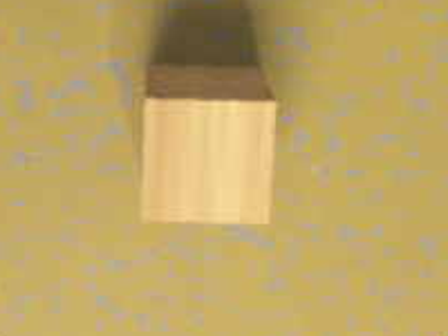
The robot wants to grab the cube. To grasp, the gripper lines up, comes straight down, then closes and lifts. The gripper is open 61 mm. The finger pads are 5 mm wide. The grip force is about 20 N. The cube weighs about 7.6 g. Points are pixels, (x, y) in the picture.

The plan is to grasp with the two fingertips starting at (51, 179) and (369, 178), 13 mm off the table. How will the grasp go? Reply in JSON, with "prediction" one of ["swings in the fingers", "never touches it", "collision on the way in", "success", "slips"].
{"prediction": "success"}
